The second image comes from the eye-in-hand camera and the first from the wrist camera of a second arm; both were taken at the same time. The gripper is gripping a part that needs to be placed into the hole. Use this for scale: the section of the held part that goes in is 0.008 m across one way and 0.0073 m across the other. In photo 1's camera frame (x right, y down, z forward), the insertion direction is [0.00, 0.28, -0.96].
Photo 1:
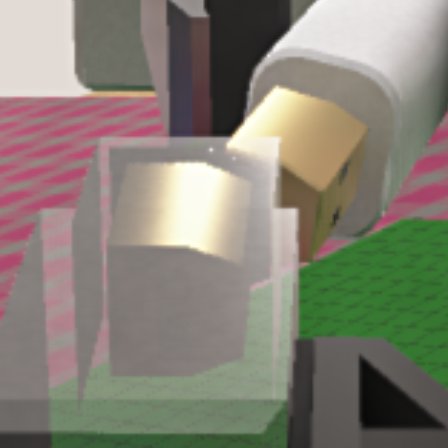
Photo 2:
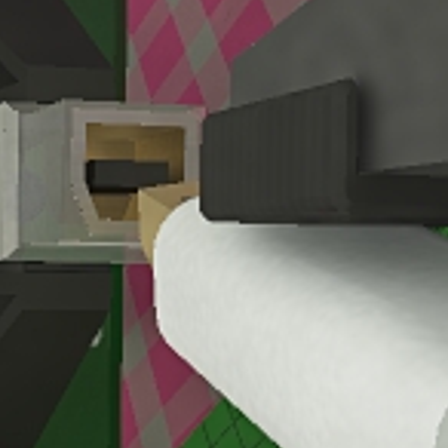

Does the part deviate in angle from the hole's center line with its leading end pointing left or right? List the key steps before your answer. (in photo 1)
Leading end at [266, 213]
30 mm back along its center line: [377, 66]
If it were straight, that would be at [280, 61]
The difference has a component of 95.7 px right
At about 12.13 px/mm, that's 95.7 / 12.13 = 7.9 mm
Its rear end leans asin(7.9 / 30) = 15° that way, so its leading end points left
=> left
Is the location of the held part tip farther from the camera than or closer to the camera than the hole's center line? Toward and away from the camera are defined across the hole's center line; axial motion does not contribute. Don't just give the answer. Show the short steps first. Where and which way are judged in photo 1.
Photo 1: leading end at [266, 213], hole at [191, 224]
Photo 2: leading end at [188, 227], hole at [134, 172]
Let g be the gap along the axis, d the offset away from photo 1's camera, and s the offset to the right in photo 1
s ≈ 4.8 mm
In photo 1 it looks 1.6 mm out along the axis: 0.43 g - 0.9 d + 0.04 s = 1.6
In photo 2 it looks 3.2 mm out along the axis: 0.35 g + 0.93 d - 0.08 s = 3.2
Solving: g = 6.3 mm, d = 1.5 mm
=> farther
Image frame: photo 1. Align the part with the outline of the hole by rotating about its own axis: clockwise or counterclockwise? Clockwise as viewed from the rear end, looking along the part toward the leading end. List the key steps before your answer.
Across its leading end, its midline runs from [216, 199] to [317, 227]
Matched to the hole, that would run from [215, 207] to [318, 219]
So it's rolled about 10° counterclockwise
=> clockwise
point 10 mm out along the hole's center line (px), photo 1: [201, 163]
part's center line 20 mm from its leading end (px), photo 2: [306, 302]
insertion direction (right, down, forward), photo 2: [-0.19, 0.01, 0.98]
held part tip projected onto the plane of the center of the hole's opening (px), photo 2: [158, 229]
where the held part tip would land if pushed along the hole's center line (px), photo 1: [262, 254]
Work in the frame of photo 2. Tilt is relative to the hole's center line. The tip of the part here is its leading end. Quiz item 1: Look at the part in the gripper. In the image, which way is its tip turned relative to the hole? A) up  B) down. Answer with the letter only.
A
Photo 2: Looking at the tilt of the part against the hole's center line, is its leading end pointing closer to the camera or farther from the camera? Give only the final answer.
farther
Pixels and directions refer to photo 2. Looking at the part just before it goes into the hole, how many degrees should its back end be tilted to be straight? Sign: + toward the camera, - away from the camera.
-2°
